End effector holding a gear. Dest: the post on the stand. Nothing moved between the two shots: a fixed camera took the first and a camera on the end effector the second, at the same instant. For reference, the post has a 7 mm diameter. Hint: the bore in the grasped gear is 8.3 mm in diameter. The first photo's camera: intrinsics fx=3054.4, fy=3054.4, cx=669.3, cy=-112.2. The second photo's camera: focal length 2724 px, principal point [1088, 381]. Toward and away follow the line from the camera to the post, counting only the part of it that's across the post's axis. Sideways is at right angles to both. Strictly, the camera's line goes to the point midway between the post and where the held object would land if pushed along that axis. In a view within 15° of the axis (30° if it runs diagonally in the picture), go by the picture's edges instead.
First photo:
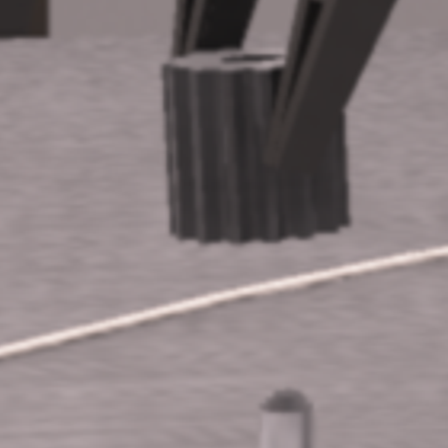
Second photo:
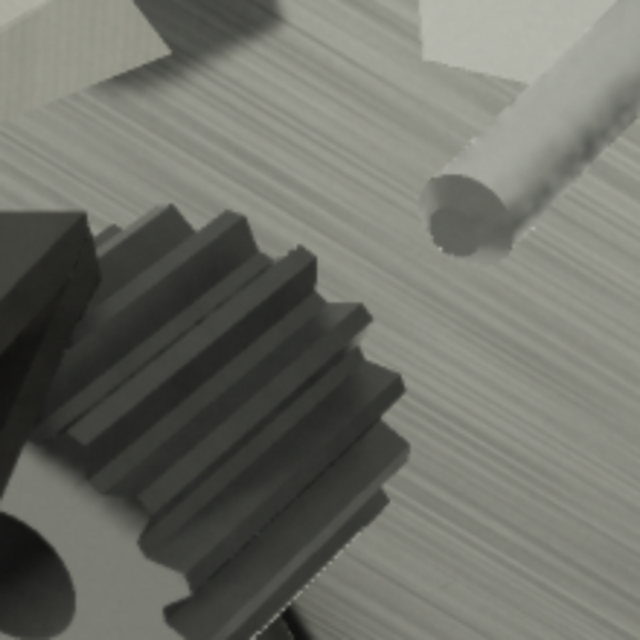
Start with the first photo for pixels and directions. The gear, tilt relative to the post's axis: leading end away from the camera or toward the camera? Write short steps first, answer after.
If it were straight, the gear would be seen about 77° from end-on
It's seen about 80° from end-on
Its back end leans 80 - 77 = 3° away from the camera, so its leading end points toward the camera
Answer: toward
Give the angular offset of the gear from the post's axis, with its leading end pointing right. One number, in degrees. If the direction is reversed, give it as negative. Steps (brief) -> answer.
Leading end at [261, 228]
20 mm back along its center line: [253, 71]
If it were straight, that would be at [259, 72]
The difference has a component of 5.6 px left
At about 7.99 px/mm, that's 5.6 / 7.99 = 0.7 mm
Its back end leans asin(0.7 / 20) = 2° that way, so its leading end points right
Answer: +2
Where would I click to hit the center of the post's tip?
[286, 393]
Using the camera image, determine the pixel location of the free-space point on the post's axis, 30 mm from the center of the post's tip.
[284, 162]
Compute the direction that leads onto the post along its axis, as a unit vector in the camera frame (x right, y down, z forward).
[0.00, 0.99, 0.12]
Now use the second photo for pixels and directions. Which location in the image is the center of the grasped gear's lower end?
[238, 379]
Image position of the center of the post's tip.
[454, 232]
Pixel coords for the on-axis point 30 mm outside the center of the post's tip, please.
[200, 488]
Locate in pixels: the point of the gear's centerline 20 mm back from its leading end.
[27, 557]
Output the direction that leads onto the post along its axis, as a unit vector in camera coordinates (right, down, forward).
[0.30, -0.53, 0.80]
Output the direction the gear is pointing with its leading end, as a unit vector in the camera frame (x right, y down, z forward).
[0.30, -0.48, 0.83]
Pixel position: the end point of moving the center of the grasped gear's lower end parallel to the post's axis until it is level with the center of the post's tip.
[417, 205]
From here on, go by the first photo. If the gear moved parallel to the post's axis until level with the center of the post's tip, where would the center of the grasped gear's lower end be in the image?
[263, 393]
